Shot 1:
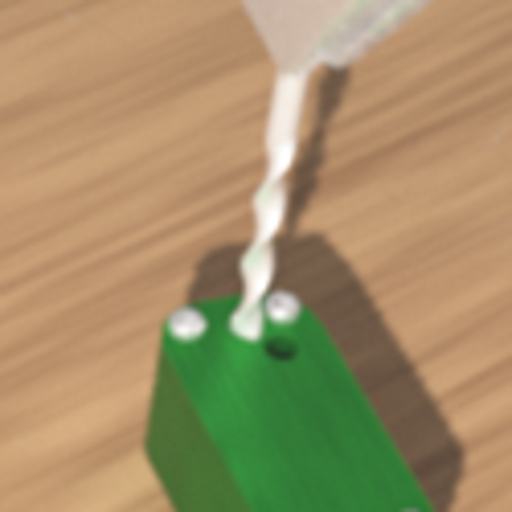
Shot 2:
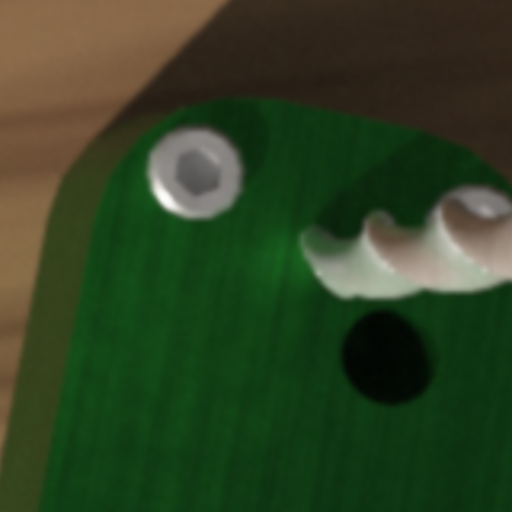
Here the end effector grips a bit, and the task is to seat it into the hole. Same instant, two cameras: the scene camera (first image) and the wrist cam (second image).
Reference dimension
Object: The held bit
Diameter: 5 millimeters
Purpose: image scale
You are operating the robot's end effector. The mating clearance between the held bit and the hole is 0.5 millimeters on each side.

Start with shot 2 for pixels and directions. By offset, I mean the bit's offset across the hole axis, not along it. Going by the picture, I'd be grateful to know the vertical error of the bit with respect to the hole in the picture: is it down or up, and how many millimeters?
Up, 5.8 mm
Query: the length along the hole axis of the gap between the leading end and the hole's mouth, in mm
0.3 mm
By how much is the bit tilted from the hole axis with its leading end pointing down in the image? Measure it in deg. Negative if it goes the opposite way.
+3.8
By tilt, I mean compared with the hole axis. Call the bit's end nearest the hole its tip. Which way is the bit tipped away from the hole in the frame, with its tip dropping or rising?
dropping
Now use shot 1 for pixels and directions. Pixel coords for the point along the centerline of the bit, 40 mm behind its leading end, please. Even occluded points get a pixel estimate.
(282, 131)
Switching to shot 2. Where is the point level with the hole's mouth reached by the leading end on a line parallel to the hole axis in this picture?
(328, 261)
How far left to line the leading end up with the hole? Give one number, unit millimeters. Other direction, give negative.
-3.4
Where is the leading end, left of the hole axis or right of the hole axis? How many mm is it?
left, 3.4 mm
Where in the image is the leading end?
(329, 261)
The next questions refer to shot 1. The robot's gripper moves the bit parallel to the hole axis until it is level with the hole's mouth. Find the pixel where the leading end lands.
(244, 333)
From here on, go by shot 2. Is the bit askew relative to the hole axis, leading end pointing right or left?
left
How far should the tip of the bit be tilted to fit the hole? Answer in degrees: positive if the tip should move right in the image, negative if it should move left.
+3.7°
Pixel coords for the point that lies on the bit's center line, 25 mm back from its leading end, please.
(471, 241)
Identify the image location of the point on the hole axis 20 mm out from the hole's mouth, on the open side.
(484, 381)
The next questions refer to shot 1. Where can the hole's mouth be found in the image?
(281, 348)
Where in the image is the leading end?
(244, 332)
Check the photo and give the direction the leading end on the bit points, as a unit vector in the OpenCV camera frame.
[-0.16, 0.82, 0.54]
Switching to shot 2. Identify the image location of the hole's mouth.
(389, 357)
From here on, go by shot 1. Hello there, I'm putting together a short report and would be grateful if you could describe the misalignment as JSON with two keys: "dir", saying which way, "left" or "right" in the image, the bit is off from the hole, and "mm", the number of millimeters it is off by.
{"dir": "left", "mm": 6.4}
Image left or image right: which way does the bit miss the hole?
Image left
